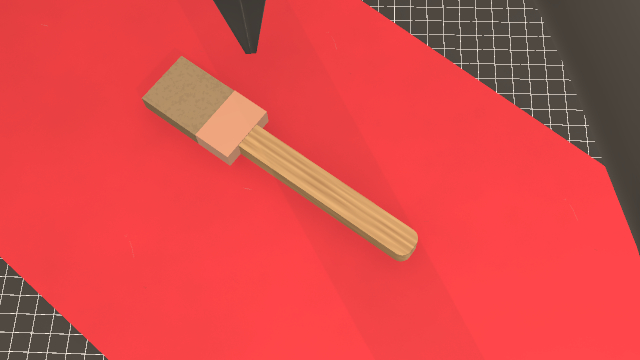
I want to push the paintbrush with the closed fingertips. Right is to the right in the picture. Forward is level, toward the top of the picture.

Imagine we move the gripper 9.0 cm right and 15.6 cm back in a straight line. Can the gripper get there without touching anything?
No
